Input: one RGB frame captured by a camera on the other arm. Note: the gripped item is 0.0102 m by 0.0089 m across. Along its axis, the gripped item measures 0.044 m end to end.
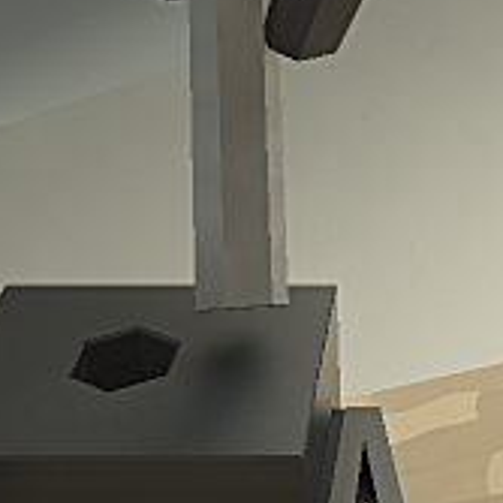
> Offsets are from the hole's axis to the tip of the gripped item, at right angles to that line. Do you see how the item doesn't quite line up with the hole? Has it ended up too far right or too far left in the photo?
It's ended up too far right.
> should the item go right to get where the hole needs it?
no
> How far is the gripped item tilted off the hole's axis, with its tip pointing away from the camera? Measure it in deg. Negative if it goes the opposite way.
-31
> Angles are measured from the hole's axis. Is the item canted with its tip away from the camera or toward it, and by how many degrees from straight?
Tip toward the camera, 31°
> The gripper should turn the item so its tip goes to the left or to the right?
So the tip goes to the right.
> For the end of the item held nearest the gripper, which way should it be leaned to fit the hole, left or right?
left
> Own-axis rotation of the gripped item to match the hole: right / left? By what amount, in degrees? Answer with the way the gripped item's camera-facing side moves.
right, 10 degrees
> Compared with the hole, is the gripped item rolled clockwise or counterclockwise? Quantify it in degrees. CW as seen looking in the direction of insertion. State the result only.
clockwise, 10 degrees
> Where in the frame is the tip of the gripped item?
(242, 308)
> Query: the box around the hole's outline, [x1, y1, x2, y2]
[70, 329, 176, 388]
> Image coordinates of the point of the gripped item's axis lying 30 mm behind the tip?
(234, 41)
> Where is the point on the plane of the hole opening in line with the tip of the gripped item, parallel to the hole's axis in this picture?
(244, 341)
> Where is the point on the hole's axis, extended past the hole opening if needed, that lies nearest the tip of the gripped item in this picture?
(121, 324)
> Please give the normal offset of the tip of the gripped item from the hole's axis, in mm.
12.9 mm
